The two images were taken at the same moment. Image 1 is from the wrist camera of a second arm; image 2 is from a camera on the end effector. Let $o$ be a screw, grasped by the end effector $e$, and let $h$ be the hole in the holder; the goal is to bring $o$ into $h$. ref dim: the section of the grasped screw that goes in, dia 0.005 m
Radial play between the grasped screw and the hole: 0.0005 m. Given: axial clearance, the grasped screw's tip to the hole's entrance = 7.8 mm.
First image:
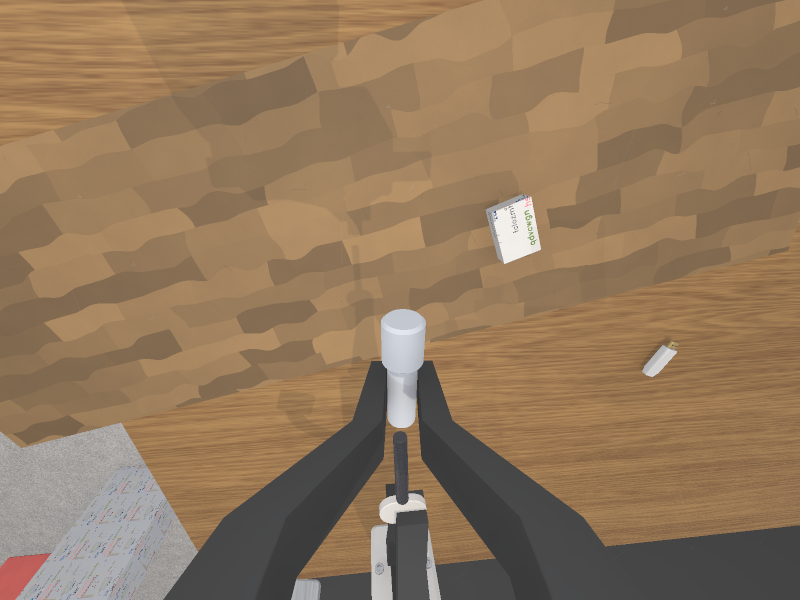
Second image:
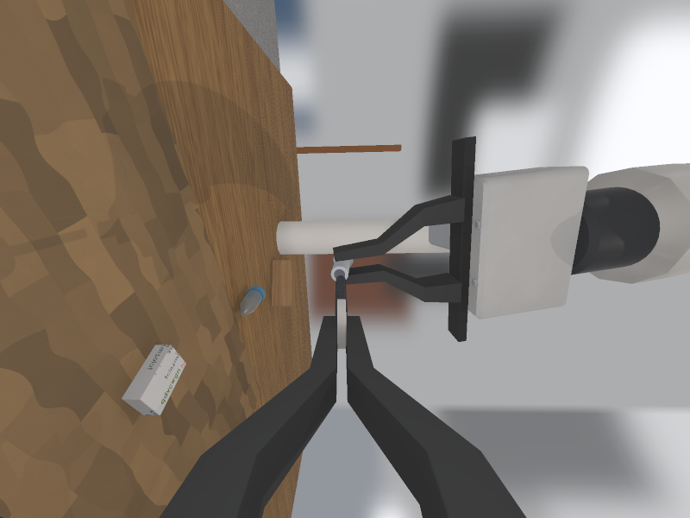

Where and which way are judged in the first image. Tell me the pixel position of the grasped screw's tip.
[400, 436]
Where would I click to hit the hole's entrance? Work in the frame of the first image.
[401, 417]
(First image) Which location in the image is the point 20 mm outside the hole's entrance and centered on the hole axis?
[400, 454]
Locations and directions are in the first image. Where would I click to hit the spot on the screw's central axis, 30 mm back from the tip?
[402, 494]
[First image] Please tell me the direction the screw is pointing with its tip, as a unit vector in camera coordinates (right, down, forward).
[-0.03, -0.91, -0.41]
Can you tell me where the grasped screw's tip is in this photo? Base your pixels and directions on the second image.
[340, 279]
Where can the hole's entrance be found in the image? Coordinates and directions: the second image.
[339, 274]
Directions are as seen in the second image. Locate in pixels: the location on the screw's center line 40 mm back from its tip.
[341, 325]
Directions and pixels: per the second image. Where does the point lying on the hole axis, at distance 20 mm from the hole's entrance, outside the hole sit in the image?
[335, 290]
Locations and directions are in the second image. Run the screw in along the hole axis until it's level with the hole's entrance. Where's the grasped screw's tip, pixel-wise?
[342, 273]
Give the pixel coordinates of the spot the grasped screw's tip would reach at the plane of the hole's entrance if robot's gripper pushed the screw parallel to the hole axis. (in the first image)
[400, 420]
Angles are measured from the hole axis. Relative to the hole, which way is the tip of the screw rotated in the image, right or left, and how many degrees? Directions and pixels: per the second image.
Left, 6 degrees
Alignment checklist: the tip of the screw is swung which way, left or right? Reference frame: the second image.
left
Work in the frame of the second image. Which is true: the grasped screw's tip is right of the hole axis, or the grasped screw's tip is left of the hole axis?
Right
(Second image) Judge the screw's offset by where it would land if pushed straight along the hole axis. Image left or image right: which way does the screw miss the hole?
Image right
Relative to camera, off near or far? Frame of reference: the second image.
Near
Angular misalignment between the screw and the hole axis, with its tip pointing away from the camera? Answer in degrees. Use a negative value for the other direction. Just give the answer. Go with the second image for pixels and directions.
0
